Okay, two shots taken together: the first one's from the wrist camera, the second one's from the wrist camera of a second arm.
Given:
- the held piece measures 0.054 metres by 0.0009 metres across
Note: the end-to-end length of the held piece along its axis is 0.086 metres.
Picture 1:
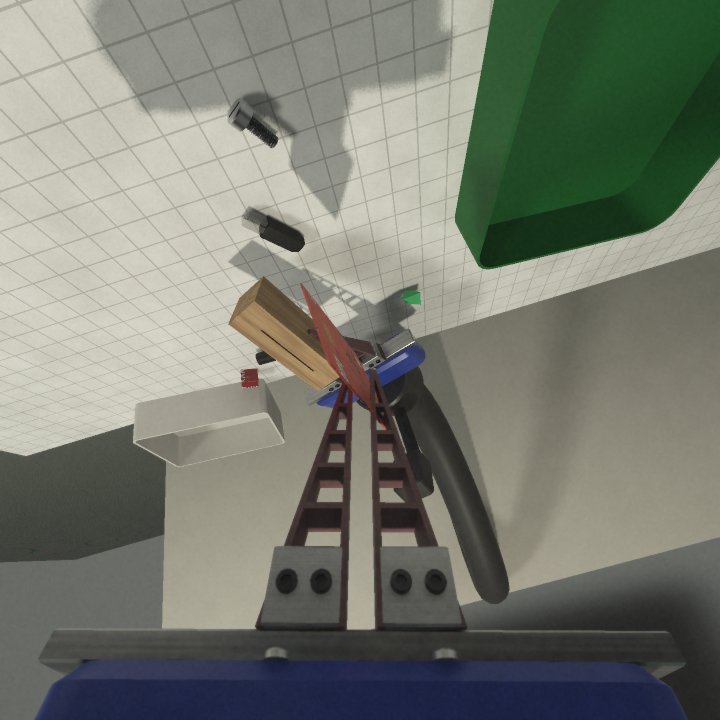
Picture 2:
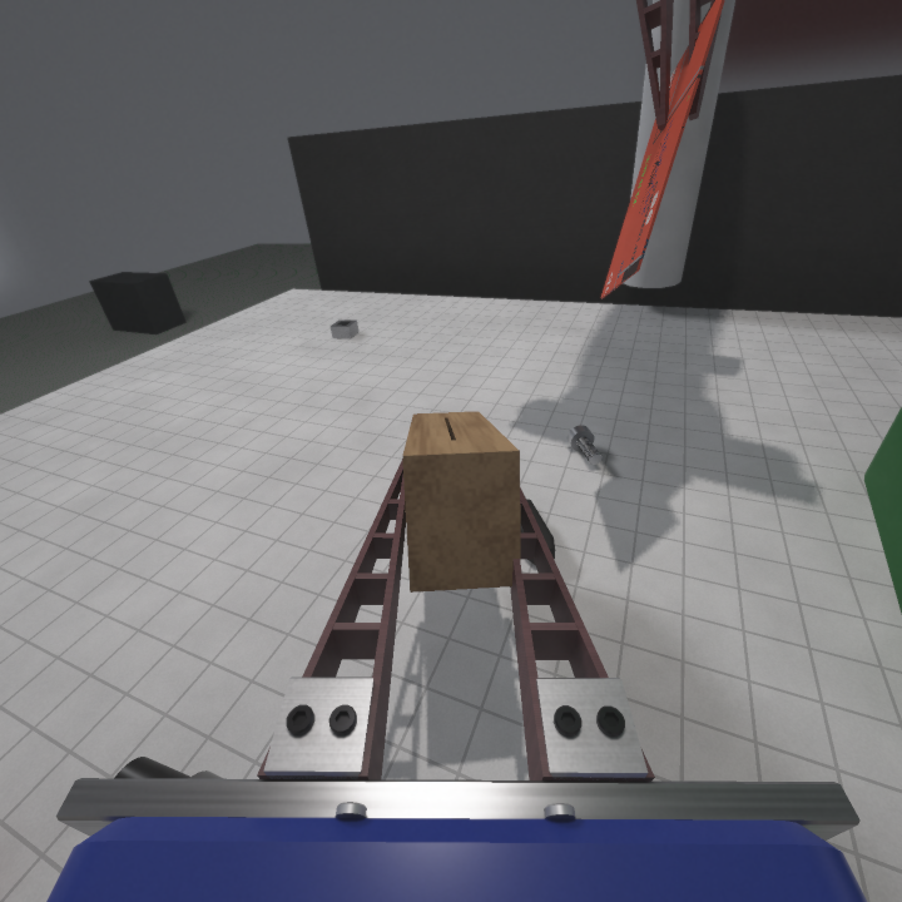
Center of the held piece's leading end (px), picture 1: x=329, y=320
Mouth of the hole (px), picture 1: x=288, y=351
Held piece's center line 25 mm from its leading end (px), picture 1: x=338, y=339
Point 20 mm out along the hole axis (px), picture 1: x=285, y=368
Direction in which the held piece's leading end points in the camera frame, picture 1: [-0.25, -0.48, 0.84]
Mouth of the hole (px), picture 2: x=449, y=427
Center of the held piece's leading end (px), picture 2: x=616, y=286
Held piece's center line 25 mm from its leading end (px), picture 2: x=638, y=218
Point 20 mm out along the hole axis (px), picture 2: x=447, y=368
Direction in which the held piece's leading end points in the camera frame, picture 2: [-0.25, 0.95, 0.18]
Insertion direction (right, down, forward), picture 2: [0.03, 0.98, 0.19]
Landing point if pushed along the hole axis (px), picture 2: x=612, y=412
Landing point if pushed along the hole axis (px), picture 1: x=331, y=279

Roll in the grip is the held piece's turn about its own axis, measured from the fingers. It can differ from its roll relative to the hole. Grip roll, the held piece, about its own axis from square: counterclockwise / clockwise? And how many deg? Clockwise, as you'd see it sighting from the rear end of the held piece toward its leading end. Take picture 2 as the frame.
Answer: Counterclockwise, 32°

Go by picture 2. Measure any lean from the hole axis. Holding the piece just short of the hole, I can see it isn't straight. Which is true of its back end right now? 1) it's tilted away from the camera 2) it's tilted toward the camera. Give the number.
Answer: 1

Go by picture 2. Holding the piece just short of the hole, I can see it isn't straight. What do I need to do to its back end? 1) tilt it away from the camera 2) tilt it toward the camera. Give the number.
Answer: 2

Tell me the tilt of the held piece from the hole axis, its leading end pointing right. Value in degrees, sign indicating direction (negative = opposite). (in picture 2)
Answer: -16

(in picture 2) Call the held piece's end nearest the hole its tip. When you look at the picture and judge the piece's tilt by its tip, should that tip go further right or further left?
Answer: The tip should go further right.

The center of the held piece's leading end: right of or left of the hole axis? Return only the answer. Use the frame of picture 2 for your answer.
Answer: Right

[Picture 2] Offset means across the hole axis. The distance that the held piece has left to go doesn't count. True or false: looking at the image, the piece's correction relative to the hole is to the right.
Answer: False

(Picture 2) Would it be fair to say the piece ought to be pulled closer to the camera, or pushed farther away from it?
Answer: pulled

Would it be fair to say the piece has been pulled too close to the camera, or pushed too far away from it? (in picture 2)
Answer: pushed

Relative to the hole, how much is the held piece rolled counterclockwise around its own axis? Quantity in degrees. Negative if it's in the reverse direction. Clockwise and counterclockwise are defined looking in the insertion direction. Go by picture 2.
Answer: -9
